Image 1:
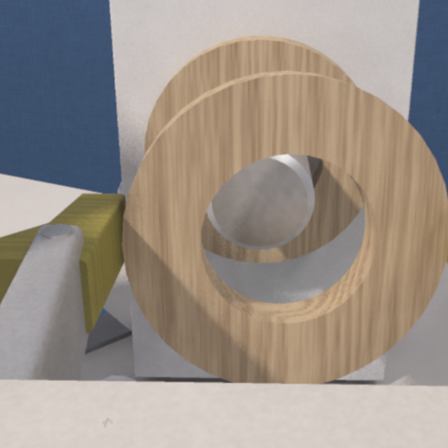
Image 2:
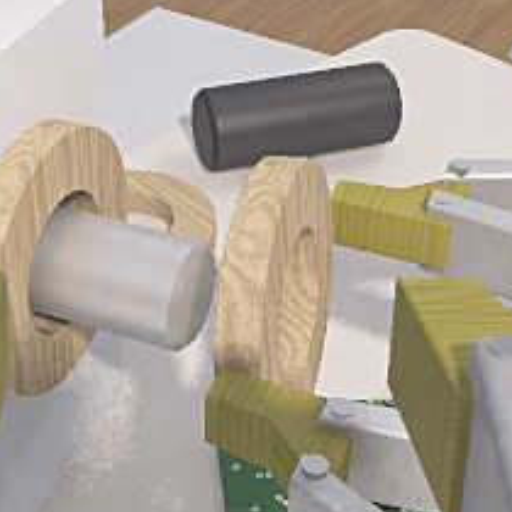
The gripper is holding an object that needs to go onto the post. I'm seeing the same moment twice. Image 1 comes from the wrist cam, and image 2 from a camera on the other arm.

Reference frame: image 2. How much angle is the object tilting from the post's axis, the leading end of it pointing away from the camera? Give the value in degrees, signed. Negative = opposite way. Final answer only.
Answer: 0
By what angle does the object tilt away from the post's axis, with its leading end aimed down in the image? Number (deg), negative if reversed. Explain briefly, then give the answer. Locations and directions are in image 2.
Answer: Leading end at [258, 301]
10 mm back along its center line: [304, 306]
If it were straight, that would be at [303, 313]
The difference has a component of 6.8 px up in the image
At about 4.76 px/mm, that's 6.8 / 4.76 = 1.4 mm
Its rear end leans asin(1.4 / 10) = 8° that way, so its leading end points down in the image
Final answer: +8
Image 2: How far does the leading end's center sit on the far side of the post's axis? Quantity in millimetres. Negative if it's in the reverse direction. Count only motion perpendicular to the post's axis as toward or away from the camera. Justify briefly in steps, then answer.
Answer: Image 2: leading end at [258, 301], post at [197, 298]
Image 1: leading end at [283, 227], post at [259, 202]
Let g be the gap along the axis, d the offset away from image 2's camera, and s the offset downward in image 2
s ≈ -3.0 mm
In image 2 it looks 12.7 mm out along the axis: 0.95 g + 0.31 d = 12.7
In image 1 it looks 5.0 mm across the axis (right is positive): 0.76 d - 0.64 s = 5.0
Solving: g = 12.0 mm, d = 4.1 mm
Final answer: +4.1
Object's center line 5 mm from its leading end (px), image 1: [287, 234]
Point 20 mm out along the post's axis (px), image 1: [258, 241]
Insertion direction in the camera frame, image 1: [0.01, -0.35, 0.94]
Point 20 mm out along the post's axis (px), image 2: [285, 323]
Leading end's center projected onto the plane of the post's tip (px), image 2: [206, 287]
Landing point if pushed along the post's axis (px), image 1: [282, 204]
